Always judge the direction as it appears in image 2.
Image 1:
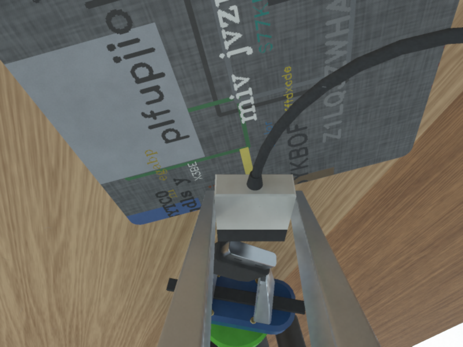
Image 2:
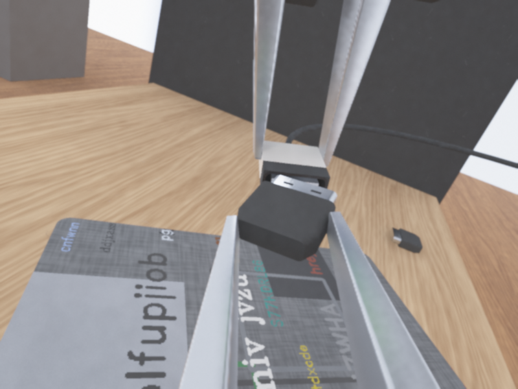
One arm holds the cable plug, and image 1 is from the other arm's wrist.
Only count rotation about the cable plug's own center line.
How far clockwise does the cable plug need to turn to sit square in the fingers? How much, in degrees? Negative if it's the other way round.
-2.5
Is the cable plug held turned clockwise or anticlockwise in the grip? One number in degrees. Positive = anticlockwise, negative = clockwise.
-2.5
